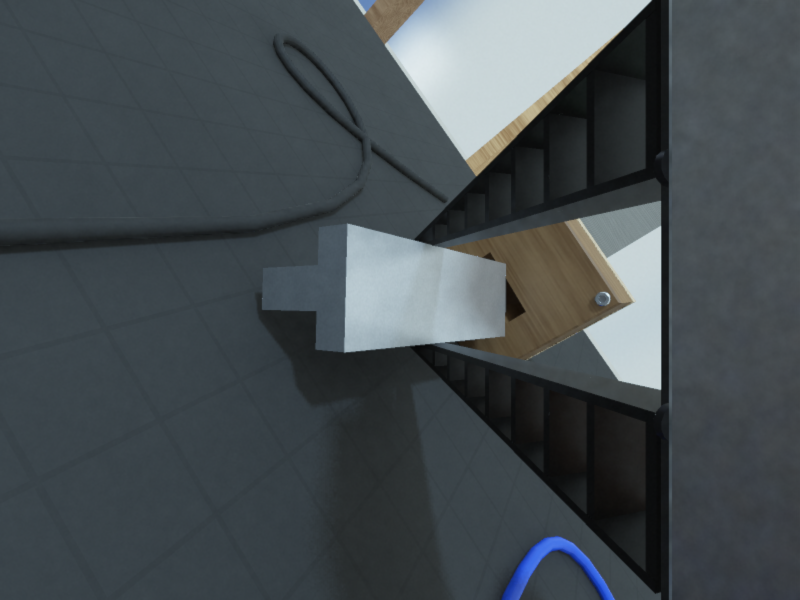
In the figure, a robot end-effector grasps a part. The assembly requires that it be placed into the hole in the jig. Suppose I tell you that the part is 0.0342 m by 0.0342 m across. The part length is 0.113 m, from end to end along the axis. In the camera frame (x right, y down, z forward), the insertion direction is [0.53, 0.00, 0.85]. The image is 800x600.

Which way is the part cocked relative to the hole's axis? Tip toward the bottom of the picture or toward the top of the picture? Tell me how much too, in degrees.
2° down

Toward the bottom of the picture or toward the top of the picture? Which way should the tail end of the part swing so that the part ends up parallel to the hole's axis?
Down

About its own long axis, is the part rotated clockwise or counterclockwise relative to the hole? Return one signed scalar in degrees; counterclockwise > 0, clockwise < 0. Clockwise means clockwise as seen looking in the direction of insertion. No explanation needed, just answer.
-31

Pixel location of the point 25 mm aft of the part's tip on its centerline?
(448, 298)

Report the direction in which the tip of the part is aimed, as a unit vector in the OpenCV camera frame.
[0.57, 0.04, 0.82]

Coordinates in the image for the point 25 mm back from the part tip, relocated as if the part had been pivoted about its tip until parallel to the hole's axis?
(449, 300)

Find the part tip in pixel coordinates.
(472, 299)

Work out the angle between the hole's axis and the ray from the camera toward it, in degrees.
22

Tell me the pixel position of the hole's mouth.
(479, 299)

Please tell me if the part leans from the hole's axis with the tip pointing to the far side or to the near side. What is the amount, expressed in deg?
2° to the near side

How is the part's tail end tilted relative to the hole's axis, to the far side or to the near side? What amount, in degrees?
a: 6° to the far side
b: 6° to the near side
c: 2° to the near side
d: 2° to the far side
d

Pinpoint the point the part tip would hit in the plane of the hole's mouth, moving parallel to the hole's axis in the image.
(479, 299)

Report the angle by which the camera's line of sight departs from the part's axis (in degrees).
26
